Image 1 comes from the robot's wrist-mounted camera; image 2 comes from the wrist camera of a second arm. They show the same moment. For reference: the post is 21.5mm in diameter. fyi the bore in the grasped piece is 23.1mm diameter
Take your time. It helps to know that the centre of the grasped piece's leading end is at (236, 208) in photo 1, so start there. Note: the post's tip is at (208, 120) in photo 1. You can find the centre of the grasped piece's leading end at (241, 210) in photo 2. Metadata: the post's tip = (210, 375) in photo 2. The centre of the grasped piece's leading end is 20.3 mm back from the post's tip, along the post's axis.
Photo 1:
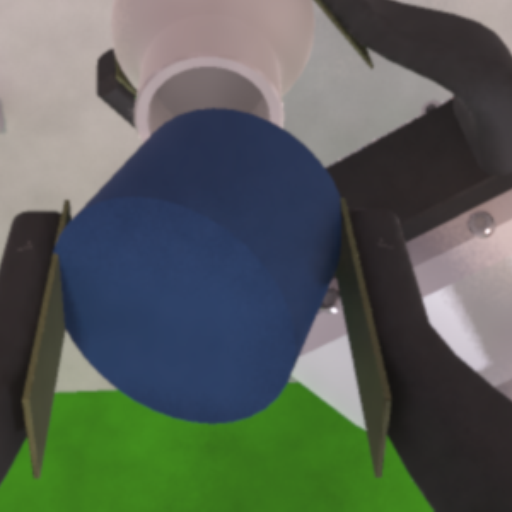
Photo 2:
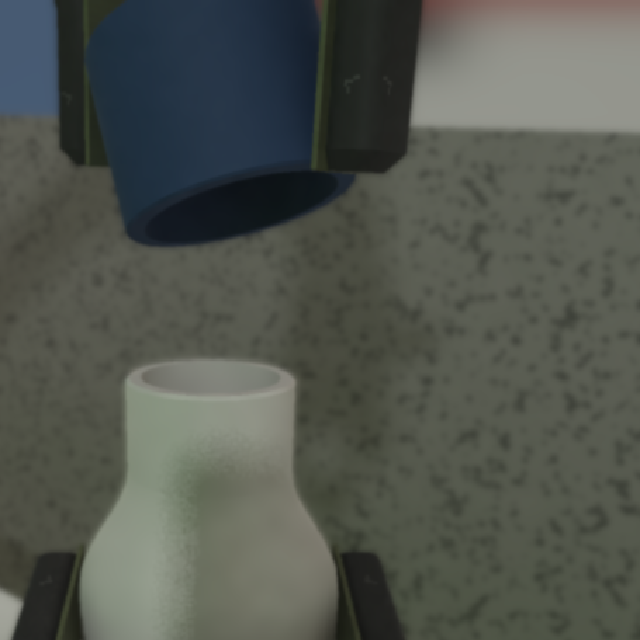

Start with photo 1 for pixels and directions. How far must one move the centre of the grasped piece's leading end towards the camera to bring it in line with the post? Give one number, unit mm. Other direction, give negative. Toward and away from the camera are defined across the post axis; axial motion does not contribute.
-1

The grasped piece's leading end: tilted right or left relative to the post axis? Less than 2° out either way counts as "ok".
right

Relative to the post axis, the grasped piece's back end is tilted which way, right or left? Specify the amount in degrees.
left, 20.7°

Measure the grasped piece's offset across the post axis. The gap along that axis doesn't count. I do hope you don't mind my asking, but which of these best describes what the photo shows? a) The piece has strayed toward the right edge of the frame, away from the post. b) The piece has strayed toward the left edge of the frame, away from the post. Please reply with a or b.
a

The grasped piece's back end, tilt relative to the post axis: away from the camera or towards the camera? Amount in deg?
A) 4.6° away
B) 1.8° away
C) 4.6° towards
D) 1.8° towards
C
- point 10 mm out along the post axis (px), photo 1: (206, 161)
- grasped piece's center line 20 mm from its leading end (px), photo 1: (168, 311)
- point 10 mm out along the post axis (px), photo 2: (211, 296)
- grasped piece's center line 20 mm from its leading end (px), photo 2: (201, 45)
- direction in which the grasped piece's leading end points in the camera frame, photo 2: [0.23, 0.97, -0.01]
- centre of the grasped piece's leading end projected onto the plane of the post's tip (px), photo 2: (237, 379)
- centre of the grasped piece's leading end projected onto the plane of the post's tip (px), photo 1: (235, 117)

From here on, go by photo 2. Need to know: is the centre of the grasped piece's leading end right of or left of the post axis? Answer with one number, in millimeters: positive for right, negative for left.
3

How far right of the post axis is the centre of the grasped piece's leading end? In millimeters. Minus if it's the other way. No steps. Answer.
3
